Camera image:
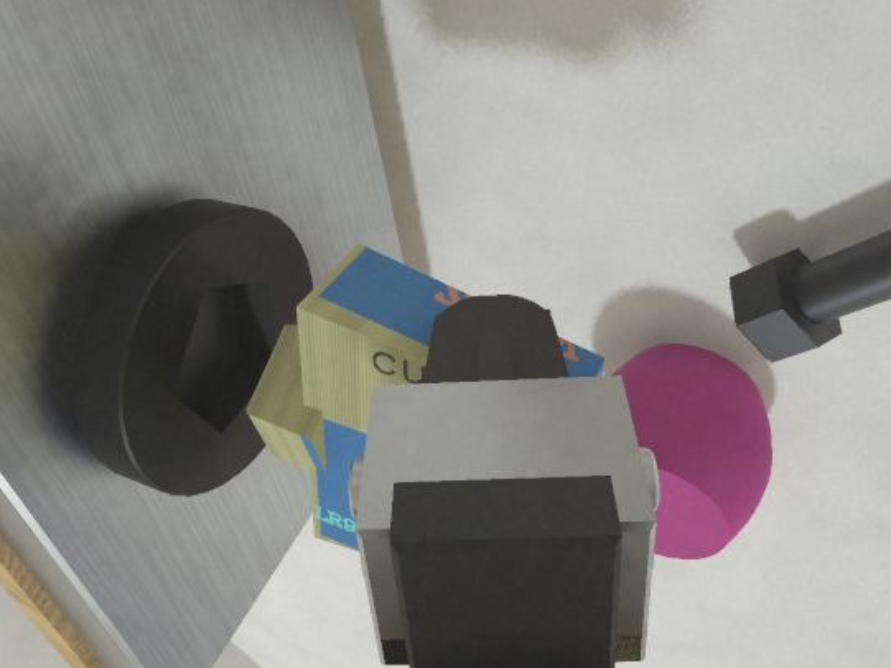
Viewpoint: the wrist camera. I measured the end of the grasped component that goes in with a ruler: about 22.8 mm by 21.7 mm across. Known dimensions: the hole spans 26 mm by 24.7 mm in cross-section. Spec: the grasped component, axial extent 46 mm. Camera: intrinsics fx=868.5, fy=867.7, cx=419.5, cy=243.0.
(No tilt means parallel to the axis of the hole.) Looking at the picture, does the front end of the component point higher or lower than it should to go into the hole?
higher
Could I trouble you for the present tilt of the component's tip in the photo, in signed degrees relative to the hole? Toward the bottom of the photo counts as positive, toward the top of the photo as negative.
-4.0°
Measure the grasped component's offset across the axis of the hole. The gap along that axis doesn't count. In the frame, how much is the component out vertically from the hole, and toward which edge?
1.7 mm, toward the bottom edge
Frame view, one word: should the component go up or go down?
up
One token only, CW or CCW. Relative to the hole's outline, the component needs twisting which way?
CCW
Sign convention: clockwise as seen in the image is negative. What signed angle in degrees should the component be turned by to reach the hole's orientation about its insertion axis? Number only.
7.6
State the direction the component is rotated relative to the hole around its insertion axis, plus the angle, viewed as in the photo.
clockwise, 7.6°
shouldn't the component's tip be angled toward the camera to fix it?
no
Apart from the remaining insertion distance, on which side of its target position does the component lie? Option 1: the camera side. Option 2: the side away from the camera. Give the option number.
2
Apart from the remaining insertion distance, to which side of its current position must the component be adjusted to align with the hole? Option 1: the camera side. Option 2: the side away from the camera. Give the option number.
1
